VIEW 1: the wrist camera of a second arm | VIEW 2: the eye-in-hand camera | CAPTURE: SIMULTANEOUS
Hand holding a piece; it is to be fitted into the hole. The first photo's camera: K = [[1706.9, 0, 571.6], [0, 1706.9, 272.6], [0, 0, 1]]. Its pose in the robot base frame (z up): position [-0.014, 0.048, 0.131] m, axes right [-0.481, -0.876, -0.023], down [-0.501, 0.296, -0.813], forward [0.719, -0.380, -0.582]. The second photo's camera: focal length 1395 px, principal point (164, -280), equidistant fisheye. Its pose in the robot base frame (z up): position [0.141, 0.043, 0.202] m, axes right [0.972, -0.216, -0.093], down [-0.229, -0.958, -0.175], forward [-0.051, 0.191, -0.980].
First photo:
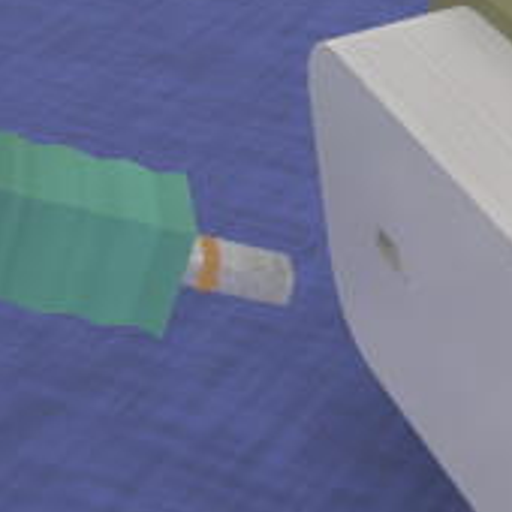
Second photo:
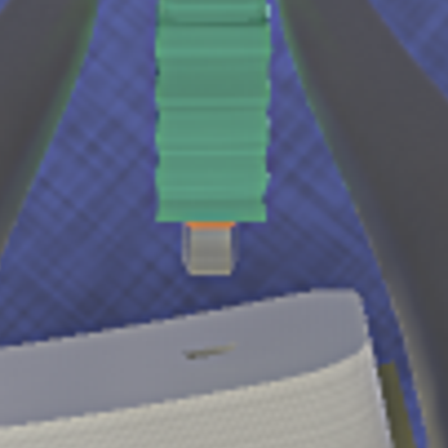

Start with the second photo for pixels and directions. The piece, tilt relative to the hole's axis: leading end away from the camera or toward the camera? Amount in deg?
away, 28 deg
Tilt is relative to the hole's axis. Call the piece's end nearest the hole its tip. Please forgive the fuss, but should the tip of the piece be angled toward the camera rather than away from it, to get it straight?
Yes
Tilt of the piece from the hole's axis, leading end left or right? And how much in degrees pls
left, 10 deg
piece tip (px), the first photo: (286, 279)
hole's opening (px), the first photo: (389, 252)
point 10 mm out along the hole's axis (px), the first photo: (297, 281)
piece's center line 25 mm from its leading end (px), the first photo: (33, 223)
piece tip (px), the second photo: (209, 268)
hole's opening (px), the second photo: (210, 351)
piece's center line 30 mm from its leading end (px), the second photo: (212, 60)
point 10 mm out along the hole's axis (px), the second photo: (193, 276)
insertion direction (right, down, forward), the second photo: [0.22, 0.96, -0.19]
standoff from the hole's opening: 10.5 mm
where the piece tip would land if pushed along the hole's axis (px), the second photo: (227, 346)
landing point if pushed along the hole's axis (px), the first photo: (382, 248)
